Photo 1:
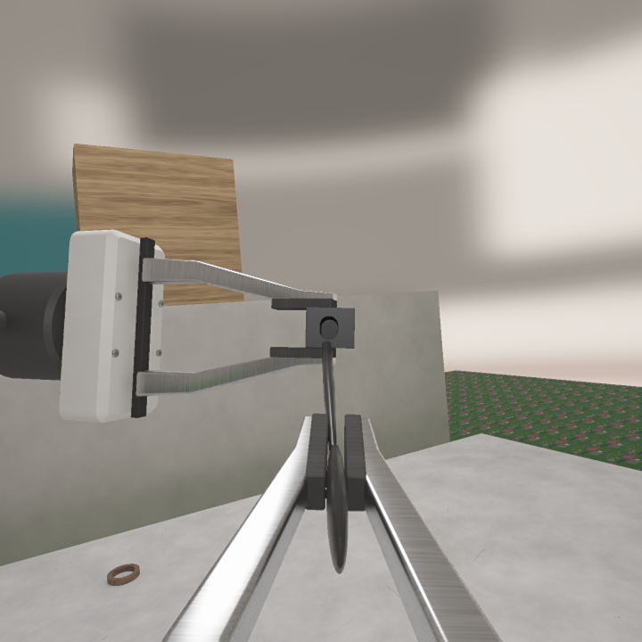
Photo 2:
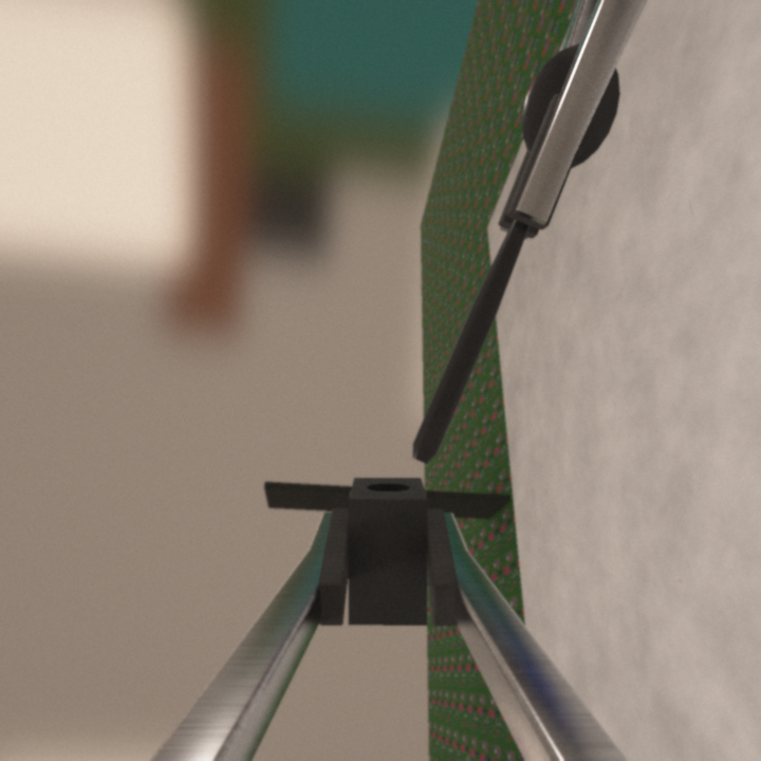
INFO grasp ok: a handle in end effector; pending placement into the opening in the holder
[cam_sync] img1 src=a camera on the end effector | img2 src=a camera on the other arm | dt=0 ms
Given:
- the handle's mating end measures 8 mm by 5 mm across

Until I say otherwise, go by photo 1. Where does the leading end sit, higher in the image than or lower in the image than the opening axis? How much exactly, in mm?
9.4 mm lower

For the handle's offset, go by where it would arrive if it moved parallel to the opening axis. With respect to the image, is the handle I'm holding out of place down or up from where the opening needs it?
down

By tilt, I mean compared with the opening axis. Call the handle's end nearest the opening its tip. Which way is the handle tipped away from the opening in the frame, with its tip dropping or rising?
rising

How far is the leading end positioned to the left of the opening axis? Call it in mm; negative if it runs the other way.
1.3

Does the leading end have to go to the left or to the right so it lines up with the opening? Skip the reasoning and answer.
right

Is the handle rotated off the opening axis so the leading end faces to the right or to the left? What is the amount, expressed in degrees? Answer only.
2° left

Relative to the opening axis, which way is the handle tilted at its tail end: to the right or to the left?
right
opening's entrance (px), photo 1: (328,327)
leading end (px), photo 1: (326,345)
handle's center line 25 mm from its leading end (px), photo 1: (327,365)
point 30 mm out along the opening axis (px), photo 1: (328,325)
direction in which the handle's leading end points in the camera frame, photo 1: [-0.03, -0.32, 0.95]
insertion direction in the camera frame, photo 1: [0.01, 0.08, 1.00]
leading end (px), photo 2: (419,460)
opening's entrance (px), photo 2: (388,487)
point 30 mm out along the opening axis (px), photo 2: (388,388)
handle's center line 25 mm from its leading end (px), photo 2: (452,384)
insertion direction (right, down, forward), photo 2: [-0.01, 1.00, 0.02]
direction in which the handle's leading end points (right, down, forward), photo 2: [-0.40, 0.92, -0.03]
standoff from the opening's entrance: 8.4 mm
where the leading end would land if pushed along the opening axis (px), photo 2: (419,488)
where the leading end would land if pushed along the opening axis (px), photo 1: (326,345)

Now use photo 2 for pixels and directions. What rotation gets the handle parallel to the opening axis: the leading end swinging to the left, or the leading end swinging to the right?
right

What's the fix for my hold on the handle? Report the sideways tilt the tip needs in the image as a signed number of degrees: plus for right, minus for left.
23°
